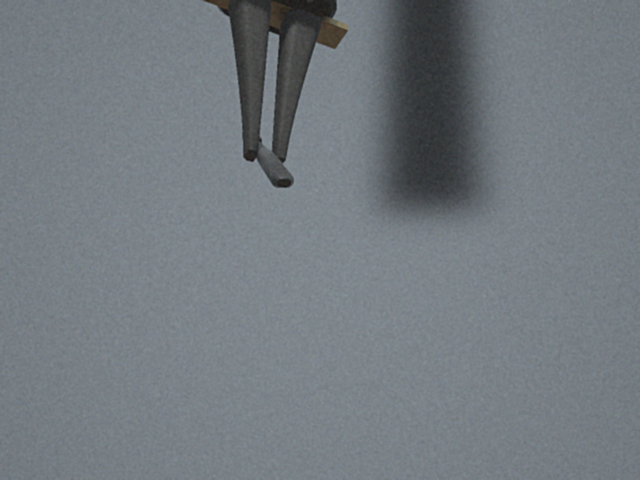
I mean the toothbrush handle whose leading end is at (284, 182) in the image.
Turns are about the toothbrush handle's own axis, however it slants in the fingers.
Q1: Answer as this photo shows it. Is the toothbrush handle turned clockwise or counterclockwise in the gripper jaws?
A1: Counterclockwise

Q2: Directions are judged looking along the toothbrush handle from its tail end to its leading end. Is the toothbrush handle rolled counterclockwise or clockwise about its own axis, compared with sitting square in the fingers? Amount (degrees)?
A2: Clockwise, 14 degrees

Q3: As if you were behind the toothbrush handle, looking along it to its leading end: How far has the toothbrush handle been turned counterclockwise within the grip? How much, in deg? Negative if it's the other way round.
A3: -14

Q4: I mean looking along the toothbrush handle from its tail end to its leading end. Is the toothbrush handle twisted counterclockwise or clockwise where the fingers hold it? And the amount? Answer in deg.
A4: Clockwise, 14 degrees
